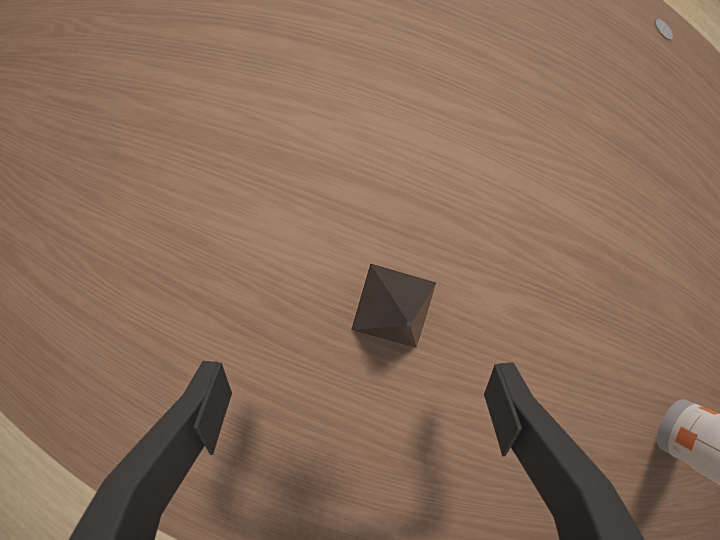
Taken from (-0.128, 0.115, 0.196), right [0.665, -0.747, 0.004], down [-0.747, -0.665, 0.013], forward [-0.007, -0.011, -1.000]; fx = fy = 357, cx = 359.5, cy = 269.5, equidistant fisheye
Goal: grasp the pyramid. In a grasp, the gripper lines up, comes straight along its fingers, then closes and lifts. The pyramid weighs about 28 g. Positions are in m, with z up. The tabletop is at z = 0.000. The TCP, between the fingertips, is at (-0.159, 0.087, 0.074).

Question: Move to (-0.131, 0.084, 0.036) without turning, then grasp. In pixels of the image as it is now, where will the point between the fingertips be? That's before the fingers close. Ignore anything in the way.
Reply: (404, 315)

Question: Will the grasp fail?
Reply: No

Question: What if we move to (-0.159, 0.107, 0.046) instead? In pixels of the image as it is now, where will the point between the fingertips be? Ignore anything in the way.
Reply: (324, 333)

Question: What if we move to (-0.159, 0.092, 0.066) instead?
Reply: (348, 368)

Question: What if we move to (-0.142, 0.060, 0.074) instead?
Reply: (445, 392)

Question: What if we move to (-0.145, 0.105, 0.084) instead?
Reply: (344, 326)

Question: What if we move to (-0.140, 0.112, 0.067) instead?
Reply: (342, 296)

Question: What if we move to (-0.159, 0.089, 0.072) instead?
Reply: (353, 378)

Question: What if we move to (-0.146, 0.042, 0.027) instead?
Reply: (443, 387)
